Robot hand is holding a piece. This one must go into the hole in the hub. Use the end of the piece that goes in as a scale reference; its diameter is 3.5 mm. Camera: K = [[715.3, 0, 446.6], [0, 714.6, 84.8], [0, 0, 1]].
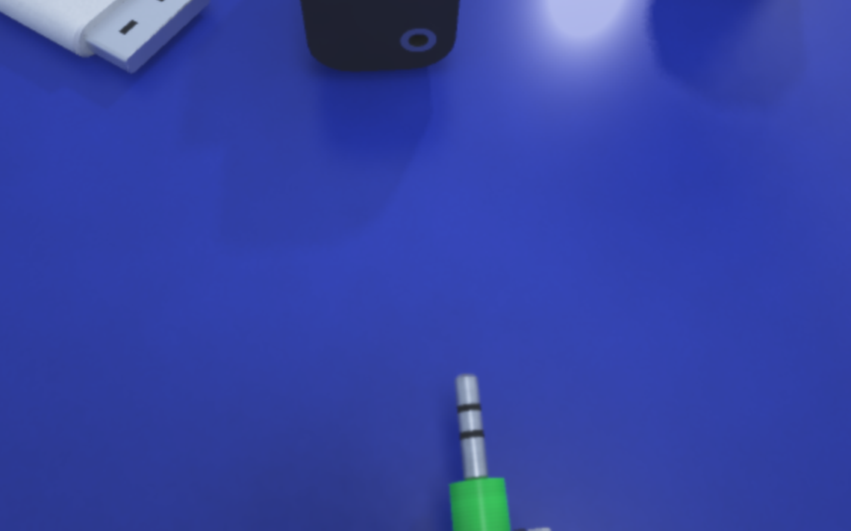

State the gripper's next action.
Tilt the piece's back end 3.3° closer to the camera, pivoting on its tip. Shift the piece 2 mm left and 2 mm farther from the camera. Then slide it straight in.
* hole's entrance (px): (418, 40)
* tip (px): (465, 375)
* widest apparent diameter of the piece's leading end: 16 px
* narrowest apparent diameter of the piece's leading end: 3 px
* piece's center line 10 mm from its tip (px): (473, 449)
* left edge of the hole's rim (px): (408, 41)
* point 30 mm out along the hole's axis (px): (430, 166)
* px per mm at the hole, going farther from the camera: 3.1
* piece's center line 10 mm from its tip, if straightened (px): (473, 449)
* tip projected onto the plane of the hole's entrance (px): (428, 34)
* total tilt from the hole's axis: 3.3°
